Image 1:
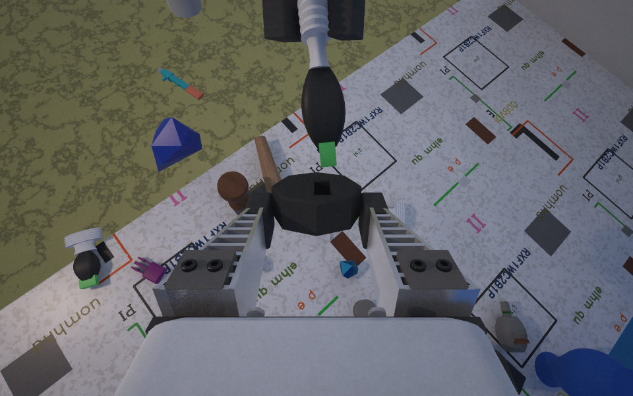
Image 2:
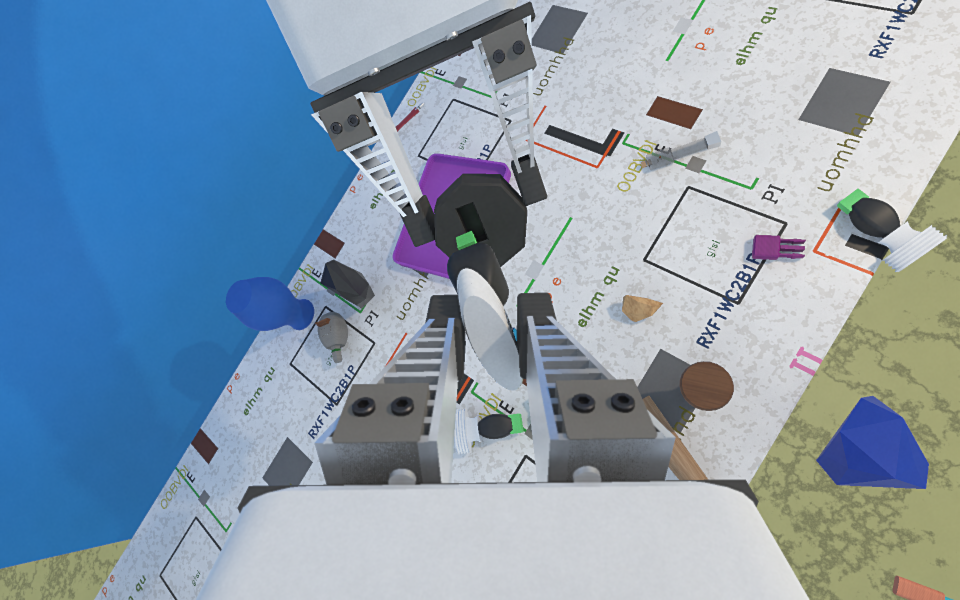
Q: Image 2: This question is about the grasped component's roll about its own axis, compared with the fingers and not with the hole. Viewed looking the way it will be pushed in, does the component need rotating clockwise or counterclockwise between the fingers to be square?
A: clockwise
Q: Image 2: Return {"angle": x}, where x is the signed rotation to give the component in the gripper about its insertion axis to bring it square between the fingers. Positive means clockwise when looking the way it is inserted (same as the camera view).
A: {"angle": 20}
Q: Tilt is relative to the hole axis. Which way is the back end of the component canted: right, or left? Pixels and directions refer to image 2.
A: It's canted right.
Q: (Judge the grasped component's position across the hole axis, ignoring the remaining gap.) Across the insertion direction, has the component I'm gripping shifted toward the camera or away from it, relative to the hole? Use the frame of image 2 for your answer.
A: It has shifted away from the camera.
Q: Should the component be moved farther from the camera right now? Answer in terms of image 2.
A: No
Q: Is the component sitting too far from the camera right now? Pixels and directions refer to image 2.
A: Yes
